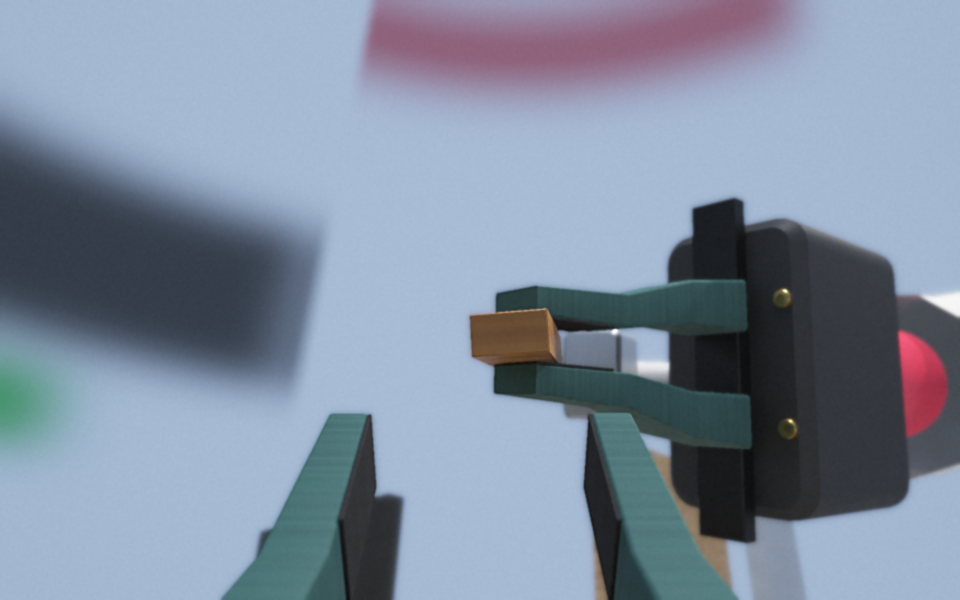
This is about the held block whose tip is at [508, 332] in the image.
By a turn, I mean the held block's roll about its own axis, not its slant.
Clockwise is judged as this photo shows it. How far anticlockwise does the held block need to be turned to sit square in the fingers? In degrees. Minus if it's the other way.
-4.6
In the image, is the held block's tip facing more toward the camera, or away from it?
Toward
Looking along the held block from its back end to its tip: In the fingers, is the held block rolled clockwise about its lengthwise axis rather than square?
Yes
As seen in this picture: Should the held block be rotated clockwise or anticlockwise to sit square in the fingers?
Clockwise
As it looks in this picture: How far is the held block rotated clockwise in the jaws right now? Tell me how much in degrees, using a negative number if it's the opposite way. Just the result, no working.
-4.6
